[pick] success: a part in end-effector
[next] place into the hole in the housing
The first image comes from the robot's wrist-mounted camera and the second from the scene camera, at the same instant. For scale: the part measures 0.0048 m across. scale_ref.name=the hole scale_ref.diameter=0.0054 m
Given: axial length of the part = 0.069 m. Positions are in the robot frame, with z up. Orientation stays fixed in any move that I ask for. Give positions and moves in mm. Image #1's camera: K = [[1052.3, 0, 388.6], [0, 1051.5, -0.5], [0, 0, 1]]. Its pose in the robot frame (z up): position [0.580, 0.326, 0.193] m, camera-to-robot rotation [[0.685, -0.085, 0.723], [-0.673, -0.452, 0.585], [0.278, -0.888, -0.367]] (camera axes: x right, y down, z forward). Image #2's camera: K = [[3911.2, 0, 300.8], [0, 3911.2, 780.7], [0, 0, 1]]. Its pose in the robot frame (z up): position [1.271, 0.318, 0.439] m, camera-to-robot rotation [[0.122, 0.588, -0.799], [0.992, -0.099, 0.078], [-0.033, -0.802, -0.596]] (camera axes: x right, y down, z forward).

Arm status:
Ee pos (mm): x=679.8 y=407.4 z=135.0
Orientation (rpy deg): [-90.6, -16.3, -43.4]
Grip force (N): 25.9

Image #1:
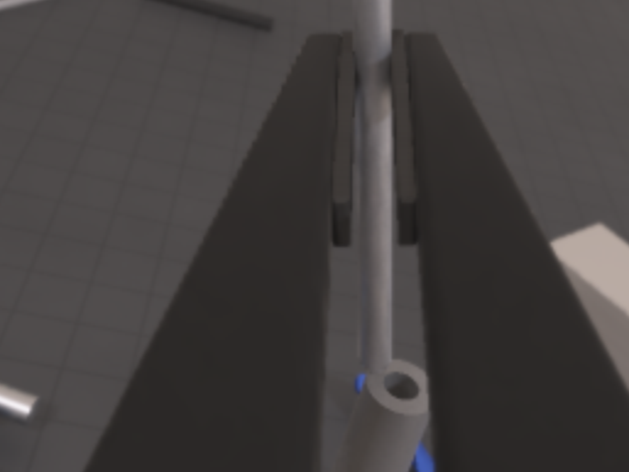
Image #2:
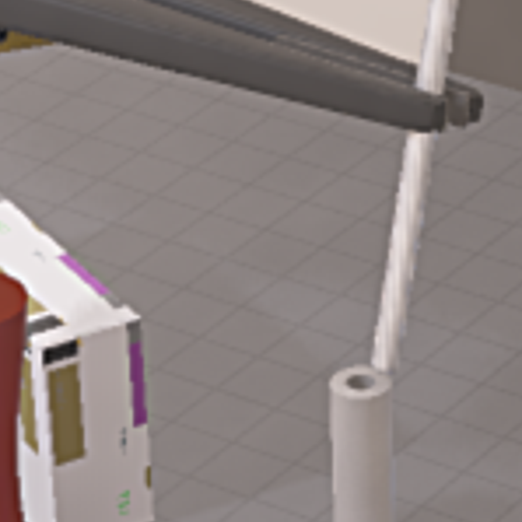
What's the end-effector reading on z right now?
135.0 mm
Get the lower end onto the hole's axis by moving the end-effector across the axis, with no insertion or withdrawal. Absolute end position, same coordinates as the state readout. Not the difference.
x=681.2 y=403.2 z=135.0
